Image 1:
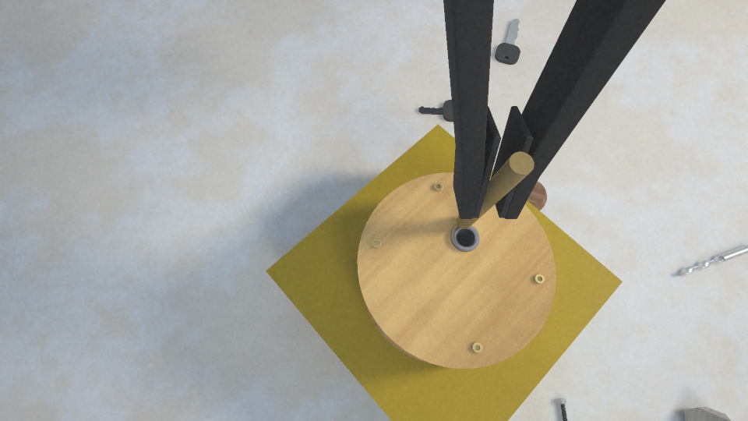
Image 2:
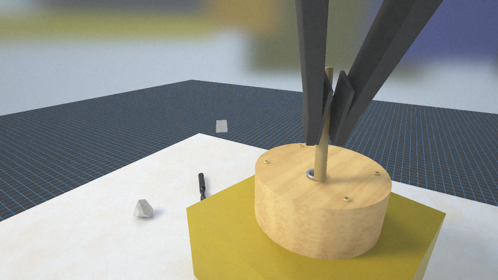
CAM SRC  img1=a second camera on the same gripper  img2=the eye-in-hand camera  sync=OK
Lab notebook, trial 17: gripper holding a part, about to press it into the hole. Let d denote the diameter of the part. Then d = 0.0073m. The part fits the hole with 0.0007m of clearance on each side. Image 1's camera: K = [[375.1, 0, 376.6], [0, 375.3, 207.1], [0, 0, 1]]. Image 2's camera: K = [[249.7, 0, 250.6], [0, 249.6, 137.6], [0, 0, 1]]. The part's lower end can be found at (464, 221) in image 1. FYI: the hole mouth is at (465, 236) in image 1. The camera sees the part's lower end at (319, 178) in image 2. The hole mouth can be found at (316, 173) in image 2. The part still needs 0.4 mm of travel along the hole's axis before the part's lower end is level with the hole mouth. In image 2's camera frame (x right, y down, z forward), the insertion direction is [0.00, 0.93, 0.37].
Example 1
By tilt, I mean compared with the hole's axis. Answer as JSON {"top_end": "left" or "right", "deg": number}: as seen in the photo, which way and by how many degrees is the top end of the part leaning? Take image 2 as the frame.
{"top_end": "left", "deg": 3}
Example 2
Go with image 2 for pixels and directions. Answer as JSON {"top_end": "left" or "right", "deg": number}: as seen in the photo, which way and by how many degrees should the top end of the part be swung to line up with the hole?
{"top_end": "right", "deg": 3}
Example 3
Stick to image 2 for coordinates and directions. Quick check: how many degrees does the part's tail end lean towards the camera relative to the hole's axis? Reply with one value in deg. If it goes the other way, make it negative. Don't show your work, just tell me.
-3
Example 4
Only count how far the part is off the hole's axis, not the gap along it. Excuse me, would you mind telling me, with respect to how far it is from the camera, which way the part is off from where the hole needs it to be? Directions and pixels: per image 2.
Too near the camera
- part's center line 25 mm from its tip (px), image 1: (480, 205)
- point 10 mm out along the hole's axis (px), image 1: (470, 230)
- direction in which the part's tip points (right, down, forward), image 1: [-0.03, 0.29, 0.96]
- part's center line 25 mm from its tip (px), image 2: (322, 140)
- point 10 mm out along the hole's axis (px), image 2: (318, 159)
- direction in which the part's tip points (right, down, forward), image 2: [0.03, 0.95, 0.31]
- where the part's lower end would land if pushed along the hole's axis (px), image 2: (319, 179)
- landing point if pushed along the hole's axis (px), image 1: (463, 221)
